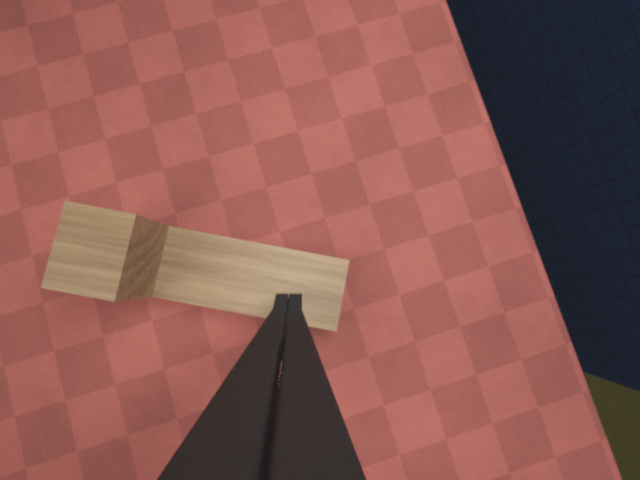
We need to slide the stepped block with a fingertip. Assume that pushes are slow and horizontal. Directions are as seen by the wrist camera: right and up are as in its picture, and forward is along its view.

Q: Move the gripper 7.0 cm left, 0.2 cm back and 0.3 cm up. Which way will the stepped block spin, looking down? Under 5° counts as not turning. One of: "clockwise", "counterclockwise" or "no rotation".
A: clockwise

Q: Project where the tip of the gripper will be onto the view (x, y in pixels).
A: (135, 296)

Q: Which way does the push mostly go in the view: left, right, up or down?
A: left

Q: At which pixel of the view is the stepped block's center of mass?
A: (182, 265)

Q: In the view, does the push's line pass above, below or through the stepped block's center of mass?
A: Below it
